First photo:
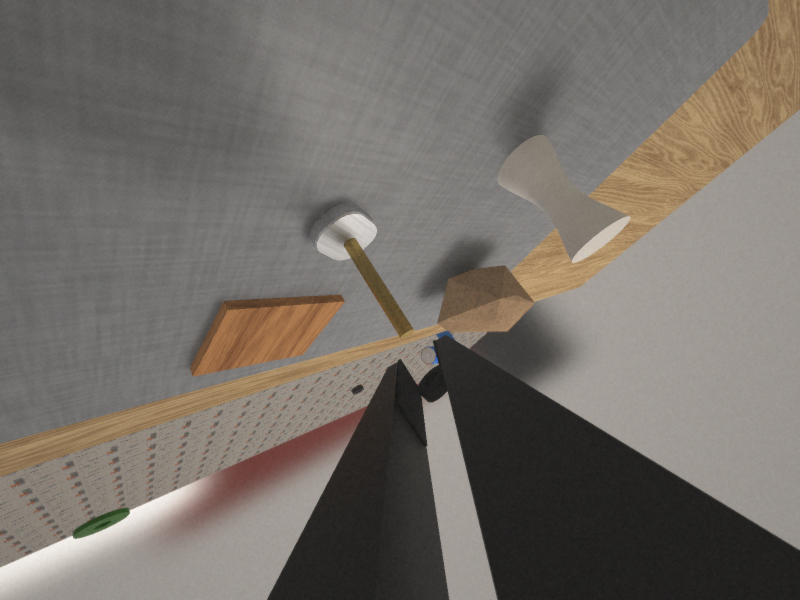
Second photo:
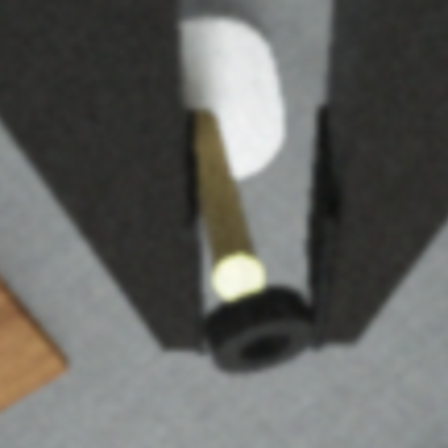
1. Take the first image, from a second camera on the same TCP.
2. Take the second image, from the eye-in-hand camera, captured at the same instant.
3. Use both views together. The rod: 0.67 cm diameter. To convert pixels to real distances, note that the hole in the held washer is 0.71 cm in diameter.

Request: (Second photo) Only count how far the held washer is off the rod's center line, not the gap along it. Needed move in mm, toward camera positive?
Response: -7.6 mm
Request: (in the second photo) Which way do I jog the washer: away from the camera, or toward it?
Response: away
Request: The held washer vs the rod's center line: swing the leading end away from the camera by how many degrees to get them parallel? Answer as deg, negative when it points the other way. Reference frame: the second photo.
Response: 32.1
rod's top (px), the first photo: [407, 334]
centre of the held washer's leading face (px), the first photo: [430, 378]
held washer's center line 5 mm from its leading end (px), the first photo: [439, 387]
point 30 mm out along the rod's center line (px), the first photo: [447, 398]
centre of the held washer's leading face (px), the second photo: [253, 311]
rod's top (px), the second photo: [238, 278]
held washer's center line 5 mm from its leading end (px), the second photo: [264, 345]
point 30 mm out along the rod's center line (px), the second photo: [266, 397]
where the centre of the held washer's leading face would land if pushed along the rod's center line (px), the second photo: [233, 232]
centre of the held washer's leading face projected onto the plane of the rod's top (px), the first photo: [401, 331]
